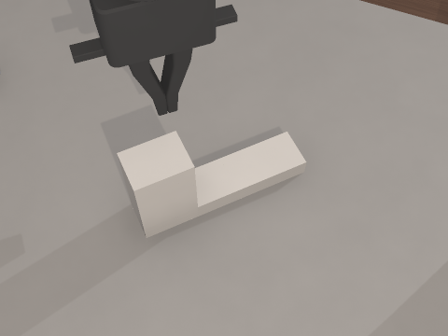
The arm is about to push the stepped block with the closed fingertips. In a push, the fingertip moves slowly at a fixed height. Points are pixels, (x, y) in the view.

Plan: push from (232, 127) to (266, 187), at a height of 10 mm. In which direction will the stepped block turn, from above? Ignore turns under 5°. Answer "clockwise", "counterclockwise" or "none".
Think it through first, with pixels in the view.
In the view, it goes mostly down.
The center of mass is at (187, 182). Projected to the push's height, it's at (188, 194).
The push's line passes right of the center of mass.
Pushing down, right of the center of mass, turns it clockwise.
Answer: clockwise
